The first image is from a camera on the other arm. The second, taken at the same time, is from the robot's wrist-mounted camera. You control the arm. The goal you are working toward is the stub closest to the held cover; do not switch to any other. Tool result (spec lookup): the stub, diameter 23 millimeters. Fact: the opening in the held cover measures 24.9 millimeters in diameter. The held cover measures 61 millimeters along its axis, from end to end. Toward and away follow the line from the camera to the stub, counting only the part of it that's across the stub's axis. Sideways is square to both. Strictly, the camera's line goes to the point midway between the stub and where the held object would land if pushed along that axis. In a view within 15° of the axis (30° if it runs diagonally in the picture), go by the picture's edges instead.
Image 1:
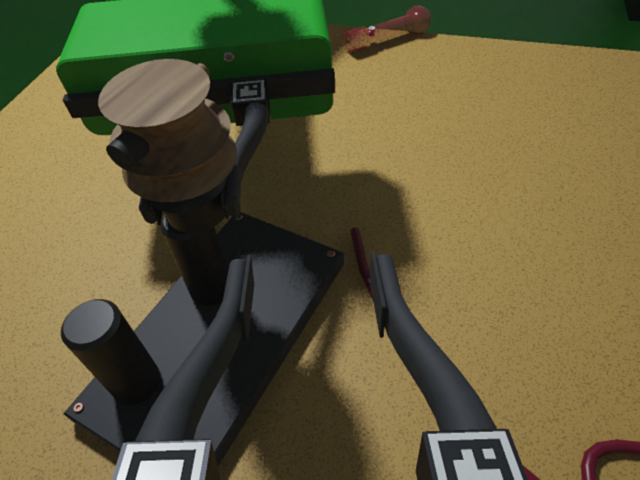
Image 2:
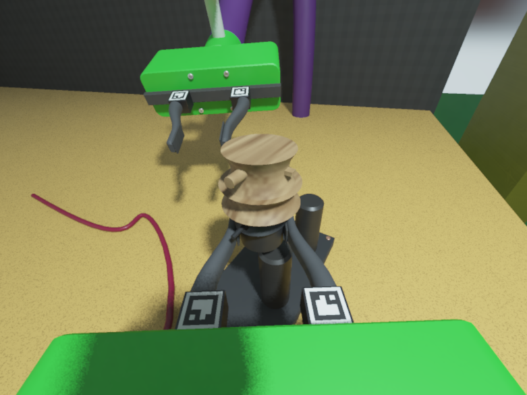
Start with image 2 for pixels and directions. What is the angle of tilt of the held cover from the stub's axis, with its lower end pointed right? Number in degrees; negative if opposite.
-1
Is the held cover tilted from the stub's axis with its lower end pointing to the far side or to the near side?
Near side
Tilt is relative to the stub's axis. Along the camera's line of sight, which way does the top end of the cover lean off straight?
Away from the camera
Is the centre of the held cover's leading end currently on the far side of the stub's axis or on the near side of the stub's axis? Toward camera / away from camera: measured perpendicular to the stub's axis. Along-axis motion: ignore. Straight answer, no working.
Far side
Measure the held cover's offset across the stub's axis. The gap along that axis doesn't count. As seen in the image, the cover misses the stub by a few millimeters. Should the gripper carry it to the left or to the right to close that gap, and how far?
To the right, 8.4 mm
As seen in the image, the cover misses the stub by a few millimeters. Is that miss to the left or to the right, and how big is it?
To the left, 8.4 mm
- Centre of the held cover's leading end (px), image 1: (198, 208)
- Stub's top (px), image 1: (184, 218)
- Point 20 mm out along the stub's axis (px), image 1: (172, 186)
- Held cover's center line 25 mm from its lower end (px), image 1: (182, 167)
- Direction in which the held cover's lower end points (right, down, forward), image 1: [0.06, 0.62, 0.79]
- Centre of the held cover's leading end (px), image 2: (262, 236)
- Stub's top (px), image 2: (275, 248)
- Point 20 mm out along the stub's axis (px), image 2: (275, 226)
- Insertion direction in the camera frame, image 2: [0.03, 0.80, 0.60]
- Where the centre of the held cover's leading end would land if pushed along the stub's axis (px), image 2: (262, 245)
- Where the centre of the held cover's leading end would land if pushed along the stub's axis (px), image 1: (202, 221)
